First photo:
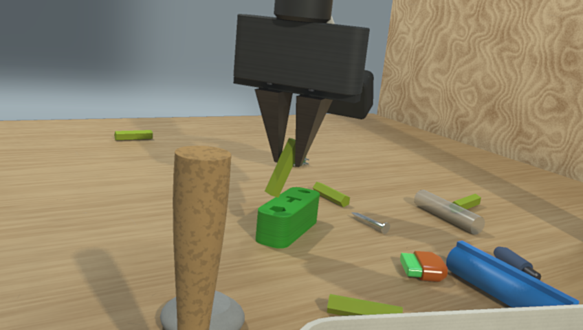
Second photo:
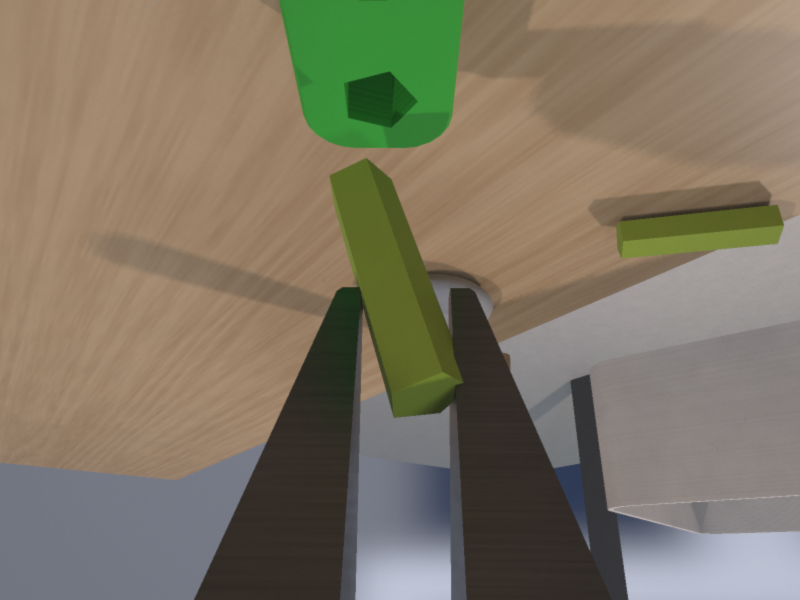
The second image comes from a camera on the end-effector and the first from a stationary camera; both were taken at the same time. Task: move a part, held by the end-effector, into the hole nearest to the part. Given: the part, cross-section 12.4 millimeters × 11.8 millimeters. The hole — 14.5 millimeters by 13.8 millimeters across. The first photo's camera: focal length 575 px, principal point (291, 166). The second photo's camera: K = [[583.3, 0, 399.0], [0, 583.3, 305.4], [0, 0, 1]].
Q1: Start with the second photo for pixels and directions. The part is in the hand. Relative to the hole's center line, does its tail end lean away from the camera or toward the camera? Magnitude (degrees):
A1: 13° toward
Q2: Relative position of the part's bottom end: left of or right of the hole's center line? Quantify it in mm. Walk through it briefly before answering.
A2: Tip at (358, 185), hole at (378, 101)
Gap along the axis ≈ 14.3 mm
Pushed straight in, it lands at (361, 128)
Its miss has a component of 15.4 px left
Scale that way ≈ 5.1 px/mm
Offset = 15.4 / 5.1 = 3.0 mm
So: 3.0 mm left
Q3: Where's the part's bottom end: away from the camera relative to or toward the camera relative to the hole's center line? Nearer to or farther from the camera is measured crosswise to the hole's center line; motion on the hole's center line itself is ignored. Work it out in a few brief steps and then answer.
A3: The second photo: tip at (358, 185), hole at (378, 101)
The first photo: tip at (271, 193), hole at (277, 209)
Let g be the gap along the axis, d the offset away from the second photo's camera, and s the offset to the right in the second photo
s ≈ -3.0 mm
In the second photo it looks 15.5 mm out along the axis: 0.71 g + 0.7 d + 0.01 s = 15.5
In the first photo it looks 11.5 mm out along the axis: 0.94 g - 0.31 d - 0.16 s = 11.5
Solving: g = 14.3 mm, d = 7.7 mm
So: away
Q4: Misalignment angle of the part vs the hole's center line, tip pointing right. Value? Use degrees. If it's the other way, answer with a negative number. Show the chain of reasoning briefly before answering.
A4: Tip at (358, 185)
30 mm back along its center line: (398, 305)
If it were straight, that would be at (351, 329)
The difference has a component of 44.9 px right
At about 6.04 px/mm, that's 44.9 / 6.04 = 7.4 mm
Its tail end leans asin(7.4 / 30) = 14° that way, so its tip points left
So: -14
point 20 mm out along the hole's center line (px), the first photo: (280, 185)
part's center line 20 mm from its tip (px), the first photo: (281, 171)
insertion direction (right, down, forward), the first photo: [-0.10, 0.96, 0.27]
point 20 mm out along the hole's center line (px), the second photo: (375, 186)
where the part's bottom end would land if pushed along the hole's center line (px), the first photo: (270, 210)
